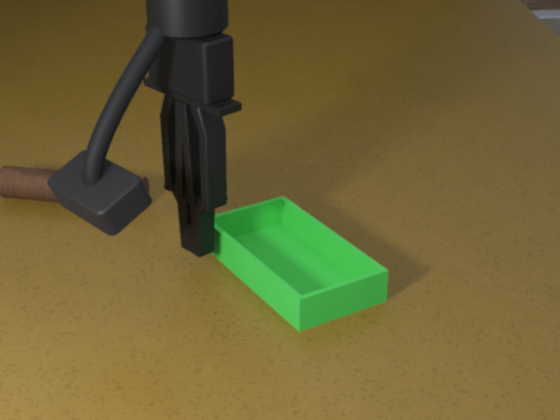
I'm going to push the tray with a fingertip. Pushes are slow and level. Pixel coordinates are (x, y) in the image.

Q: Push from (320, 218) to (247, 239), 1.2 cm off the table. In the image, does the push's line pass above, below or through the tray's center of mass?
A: Above it

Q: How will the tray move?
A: It slides, and turns counterclockwise by about 35° (seen from above).
